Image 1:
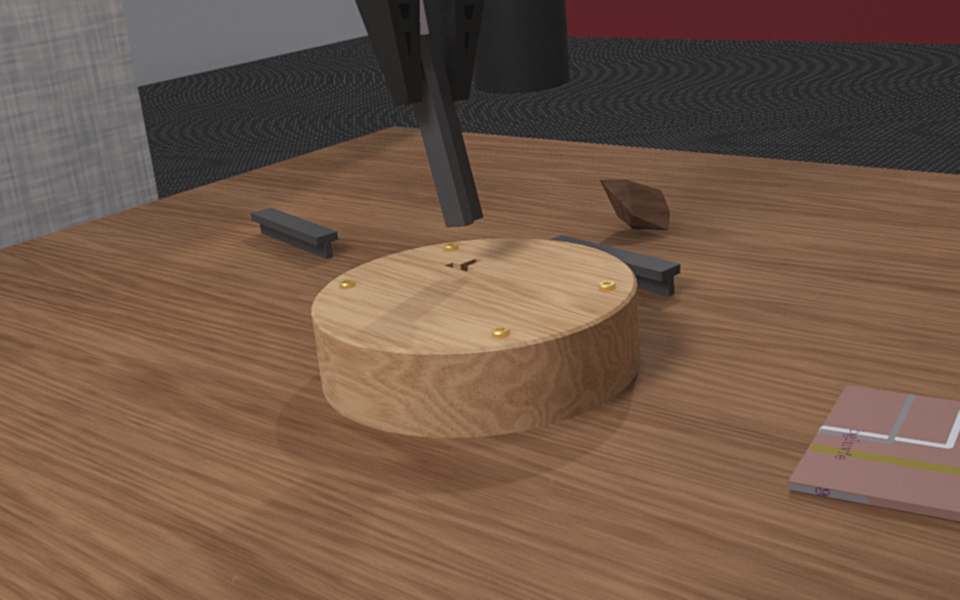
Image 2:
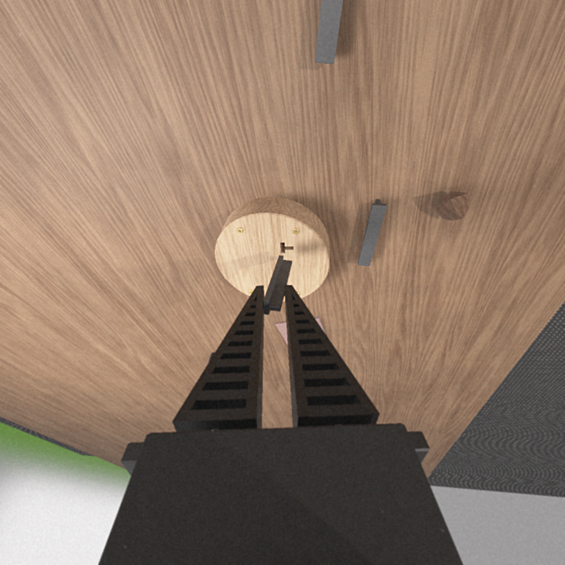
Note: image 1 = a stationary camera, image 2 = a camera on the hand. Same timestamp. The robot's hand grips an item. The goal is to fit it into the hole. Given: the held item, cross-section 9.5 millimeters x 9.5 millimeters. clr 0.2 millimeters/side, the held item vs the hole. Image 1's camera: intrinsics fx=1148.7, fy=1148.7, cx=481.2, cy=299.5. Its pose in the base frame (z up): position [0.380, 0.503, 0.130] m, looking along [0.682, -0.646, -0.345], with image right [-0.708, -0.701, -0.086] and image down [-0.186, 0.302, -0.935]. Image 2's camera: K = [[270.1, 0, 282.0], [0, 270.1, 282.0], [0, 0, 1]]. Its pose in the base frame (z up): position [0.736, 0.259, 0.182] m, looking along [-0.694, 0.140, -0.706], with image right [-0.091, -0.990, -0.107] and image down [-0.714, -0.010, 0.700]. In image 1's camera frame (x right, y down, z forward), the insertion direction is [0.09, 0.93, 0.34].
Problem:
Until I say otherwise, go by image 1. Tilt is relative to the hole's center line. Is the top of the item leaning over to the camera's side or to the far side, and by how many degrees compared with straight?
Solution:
To the far side, 8.0 degrees.

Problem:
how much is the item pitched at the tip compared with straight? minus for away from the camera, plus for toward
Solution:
+8.0°

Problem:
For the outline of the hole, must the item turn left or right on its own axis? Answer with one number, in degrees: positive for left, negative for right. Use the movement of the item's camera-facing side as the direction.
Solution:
-3.4

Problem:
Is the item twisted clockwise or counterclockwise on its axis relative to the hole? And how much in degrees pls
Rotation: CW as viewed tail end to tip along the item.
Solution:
Clockwise, 3.4°

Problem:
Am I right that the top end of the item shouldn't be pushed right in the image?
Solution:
No

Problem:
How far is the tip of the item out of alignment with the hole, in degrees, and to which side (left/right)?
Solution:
9.2 degrees, right

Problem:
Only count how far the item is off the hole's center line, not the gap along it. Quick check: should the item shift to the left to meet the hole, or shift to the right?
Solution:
It should shift to the left.

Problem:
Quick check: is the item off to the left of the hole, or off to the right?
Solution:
It's off to the right.
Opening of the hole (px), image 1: [467, 263]
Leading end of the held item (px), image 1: [468, 222]
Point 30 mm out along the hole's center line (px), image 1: [457, 164]
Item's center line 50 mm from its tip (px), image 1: [423, 51]
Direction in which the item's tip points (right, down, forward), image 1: [0.25, 0.95, 0.21]
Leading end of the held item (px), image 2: [285, 261]
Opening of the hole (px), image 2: [286, 248]
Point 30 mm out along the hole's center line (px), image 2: [282, 275]
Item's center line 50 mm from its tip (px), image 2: [273, 304]
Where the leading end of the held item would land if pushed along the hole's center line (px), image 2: [287, 250]
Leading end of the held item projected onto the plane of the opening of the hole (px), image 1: [472, 264]

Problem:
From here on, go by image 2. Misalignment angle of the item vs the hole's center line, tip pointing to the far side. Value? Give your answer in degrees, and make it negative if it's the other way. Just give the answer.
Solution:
11.6
